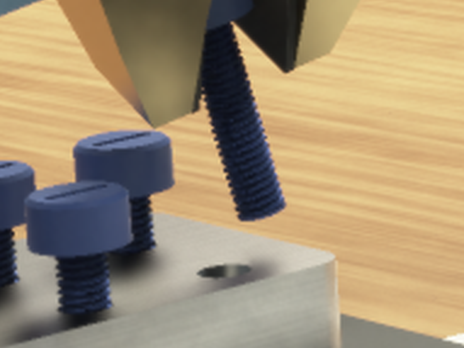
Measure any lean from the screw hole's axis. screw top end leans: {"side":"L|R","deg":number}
{"side":"L","deg":12}

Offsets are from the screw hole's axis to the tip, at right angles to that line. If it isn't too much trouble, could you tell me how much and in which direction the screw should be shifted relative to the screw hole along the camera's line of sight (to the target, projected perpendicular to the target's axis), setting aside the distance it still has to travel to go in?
7.7 mm toward the camera

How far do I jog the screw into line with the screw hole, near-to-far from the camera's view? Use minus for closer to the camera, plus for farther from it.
-7.7 mm

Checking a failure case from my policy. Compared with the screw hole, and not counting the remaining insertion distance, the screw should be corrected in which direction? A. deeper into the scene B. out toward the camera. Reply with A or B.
B

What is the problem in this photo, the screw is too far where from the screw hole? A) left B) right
B

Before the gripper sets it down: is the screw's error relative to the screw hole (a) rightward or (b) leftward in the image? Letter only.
a

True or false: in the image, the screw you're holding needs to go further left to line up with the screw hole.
True
